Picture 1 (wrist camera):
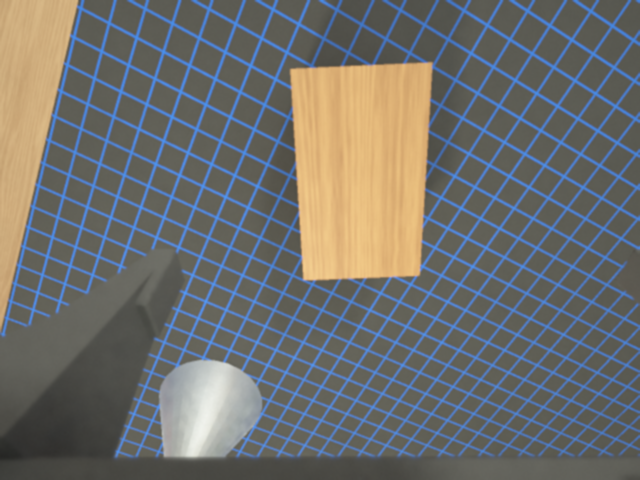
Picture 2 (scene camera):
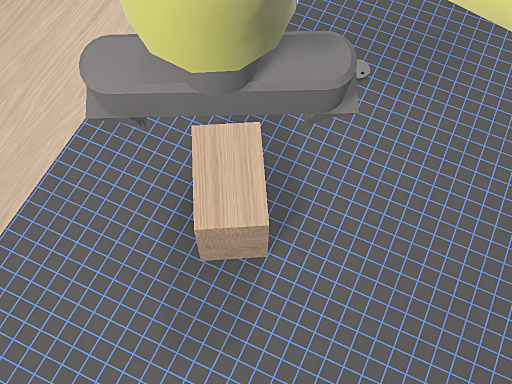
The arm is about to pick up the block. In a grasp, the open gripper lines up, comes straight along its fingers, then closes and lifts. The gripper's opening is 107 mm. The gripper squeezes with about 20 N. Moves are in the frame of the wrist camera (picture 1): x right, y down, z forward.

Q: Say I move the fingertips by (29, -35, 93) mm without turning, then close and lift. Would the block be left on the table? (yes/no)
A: yes

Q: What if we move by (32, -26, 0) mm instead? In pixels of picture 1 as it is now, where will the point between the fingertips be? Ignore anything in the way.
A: (533, 159)

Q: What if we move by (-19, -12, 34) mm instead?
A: (323, 223)
